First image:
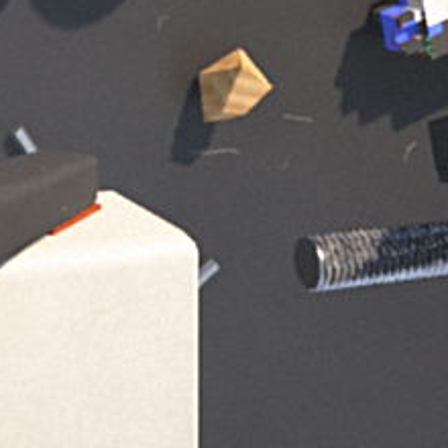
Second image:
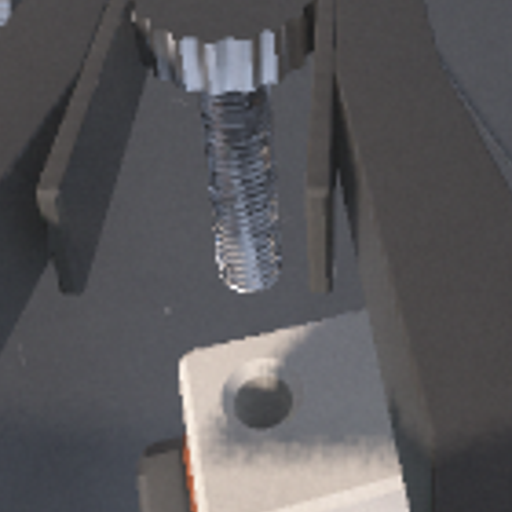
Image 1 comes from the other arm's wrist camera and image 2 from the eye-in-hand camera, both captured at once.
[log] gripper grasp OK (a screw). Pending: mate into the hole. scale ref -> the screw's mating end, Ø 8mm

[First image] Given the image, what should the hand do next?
It's lined up and straight, so push it straight in.

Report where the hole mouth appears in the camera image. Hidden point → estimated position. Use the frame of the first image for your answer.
(143, 283)

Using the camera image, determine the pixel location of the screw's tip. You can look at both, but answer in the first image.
(307, 263)

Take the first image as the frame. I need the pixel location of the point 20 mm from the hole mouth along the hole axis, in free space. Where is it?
(270, 268)

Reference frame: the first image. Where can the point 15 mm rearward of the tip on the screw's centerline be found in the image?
(393, 253)

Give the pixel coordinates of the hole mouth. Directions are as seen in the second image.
(262, 394)

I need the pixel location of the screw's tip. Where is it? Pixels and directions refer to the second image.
(250, 268)

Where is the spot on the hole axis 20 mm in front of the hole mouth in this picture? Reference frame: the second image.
(253, 300)

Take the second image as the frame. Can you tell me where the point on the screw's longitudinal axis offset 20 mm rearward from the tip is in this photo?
(239, 150)

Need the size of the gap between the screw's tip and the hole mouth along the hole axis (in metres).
0.0260

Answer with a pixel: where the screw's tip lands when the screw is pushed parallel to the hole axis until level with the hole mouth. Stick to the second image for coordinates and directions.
(262, 394)

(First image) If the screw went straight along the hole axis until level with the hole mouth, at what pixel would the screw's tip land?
(143, 283)
